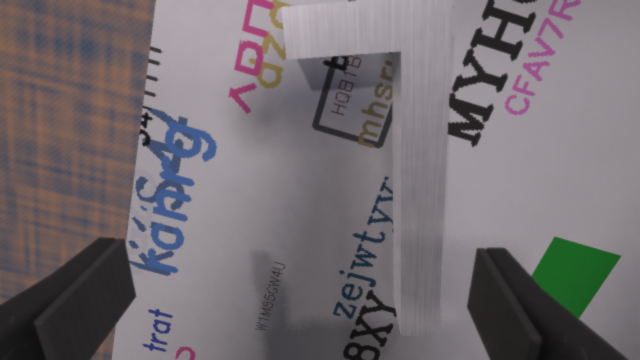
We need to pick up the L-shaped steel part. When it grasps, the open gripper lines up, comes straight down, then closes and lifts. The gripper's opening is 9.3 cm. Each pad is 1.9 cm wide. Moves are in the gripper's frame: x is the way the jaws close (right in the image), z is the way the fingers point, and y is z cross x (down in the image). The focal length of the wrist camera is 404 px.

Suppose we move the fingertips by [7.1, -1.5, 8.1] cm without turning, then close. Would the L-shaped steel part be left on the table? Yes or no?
No
